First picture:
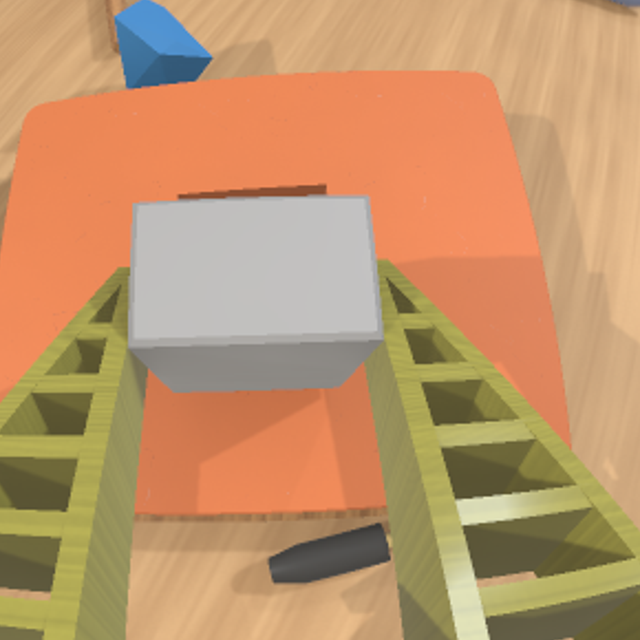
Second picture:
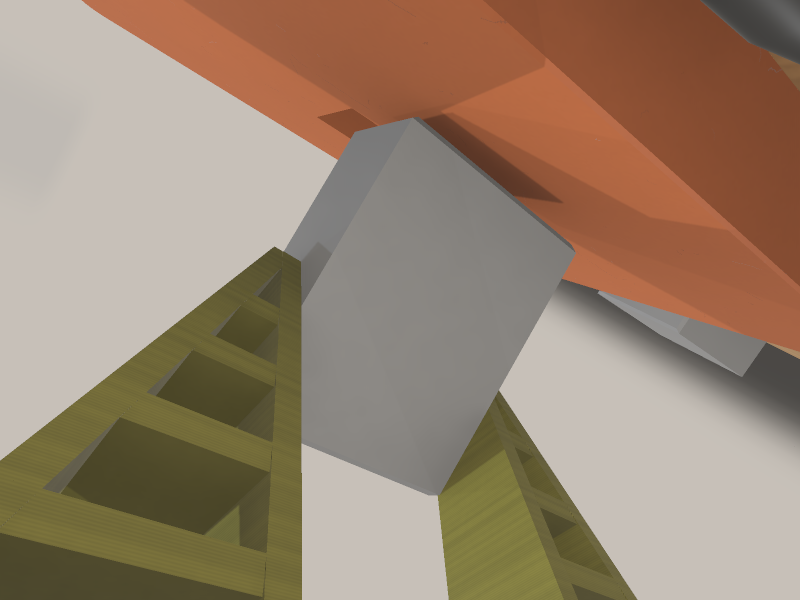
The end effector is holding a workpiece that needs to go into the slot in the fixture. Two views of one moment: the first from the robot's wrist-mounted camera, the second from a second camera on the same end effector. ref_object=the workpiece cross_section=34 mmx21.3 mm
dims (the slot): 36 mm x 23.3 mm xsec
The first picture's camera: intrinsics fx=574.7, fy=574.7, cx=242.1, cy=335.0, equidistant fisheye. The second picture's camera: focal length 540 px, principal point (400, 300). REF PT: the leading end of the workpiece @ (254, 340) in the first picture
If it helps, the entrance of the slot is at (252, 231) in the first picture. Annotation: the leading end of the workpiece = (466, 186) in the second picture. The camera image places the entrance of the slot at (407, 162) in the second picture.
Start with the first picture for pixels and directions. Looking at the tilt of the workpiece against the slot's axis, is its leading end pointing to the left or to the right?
Left
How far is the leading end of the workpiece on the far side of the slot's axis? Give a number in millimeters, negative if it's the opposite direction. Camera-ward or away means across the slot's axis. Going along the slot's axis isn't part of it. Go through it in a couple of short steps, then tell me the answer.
The first picture: leading end at (254, 340), slot at (252, 231)
The second picture: leading end at (466, 186), slot at (407, 162)
Let g be the gap along the axis, d the offset away from the first picture's camera, and s the offset to the right in the first picture
s ≈ -4.7 mm
In the first picture it looks -22.2 mm out along the axis: 0.46 g + 0.89 d + 0.03 s = -22.2
In the second picture it looks -1.2 mm out along the axis: 0.98 g + 0.19 d - 0.04 s = -1.2
Solving: g = 3.8 mm, d = -26.7 mm
Final answer: -26.7
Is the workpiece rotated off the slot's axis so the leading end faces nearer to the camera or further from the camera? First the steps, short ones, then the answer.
Leading end at (254, 340)
30 mm back along its center line: (254, 297)
If it were straight, that would be at (239, 288)
The difference has a component of 11.3 px nearer to the camera
At about 5.87 px/mm, that's 11.3 / 5.87 = 1.9 mm
Its back end leans asin(1.9 / 30) = 4° that way, so its leading end points further from the camera
Final answer: Further
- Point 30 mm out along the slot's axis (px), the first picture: (238, 159)
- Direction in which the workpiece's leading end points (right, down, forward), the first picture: [0.02, 0.24, 0.97]
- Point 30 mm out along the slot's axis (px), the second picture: (339, 293)
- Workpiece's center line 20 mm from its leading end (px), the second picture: (403, 295)
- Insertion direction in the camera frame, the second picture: [0.46, -0.88, -0.03]
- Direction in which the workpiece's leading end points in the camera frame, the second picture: [0.50, -0.86, 0.05]
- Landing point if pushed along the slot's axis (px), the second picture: (477, 164)
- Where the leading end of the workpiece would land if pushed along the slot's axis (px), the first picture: (256, 345)
